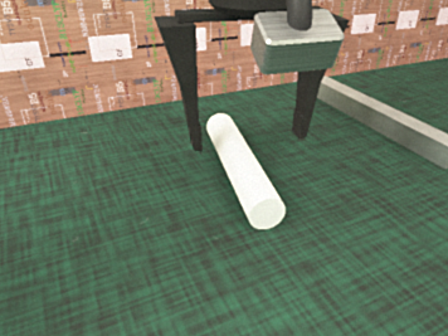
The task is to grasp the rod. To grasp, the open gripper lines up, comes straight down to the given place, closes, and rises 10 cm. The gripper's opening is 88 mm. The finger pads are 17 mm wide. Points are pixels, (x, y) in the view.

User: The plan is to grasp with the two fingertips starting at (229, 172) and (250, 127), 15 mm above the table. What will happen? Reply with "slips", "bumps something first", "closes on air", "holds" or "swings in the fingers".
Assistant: bumps something first
